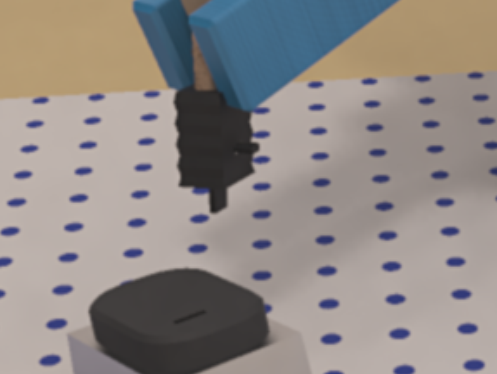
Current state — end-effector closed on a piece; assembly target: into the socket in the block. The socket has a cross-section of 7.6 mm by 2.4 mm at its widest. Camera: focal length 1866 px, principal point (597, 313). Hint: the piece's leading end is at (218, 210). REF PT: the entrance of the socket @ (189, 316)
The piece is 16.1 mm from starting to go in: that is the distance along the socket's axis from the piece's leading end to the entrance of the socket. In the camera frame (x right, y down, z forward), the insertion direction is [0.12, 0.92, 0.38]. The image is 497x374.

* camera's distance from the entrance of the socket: 42.1 cm
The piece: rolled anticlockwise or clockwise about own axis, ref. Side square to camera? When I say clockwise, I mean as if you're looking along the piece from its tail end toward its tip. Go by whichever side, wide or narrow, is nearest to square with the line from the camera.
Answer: clockwise
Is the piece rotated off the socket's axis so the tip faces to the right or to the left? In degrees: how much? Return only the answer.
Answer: 9 deg left
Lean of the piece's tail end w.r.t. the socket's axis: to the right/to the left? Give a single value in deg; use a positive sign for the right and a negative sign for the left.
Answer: 9
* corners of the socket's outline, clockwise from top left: (171, 321), (202, 309), (207, 312), (176, 323)
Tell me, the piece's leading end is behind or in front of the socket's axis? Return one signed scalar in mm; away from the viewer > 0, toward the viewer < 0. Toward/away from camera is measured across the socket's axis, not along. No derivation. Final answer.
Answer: 21.1
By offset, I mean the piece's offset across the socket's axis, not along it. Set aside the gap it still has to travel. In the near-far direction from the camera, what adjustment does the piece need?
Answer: Move it nearer the camera.
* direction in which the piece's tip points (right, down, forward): [-0.01, 0.95, 0.30]
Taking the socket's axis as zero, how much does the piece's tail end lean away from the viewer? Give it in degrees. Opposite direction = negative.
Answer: 3
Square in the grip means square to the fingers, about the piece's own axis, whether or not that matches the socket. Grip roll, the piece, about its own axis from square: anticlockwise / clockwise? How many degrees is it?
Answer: 30 deg anticlockwise
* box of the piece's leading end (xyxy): [209, 206, 228, 213]
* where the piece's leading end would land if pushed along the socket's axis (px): (232, 275)
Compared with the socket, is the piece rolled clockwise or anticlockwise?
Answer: anticlockwise
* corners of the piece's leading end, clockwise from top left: (209, 213), (221, 206), (228, 206), (216, 213)
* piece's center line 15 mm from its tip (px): (215, 145)
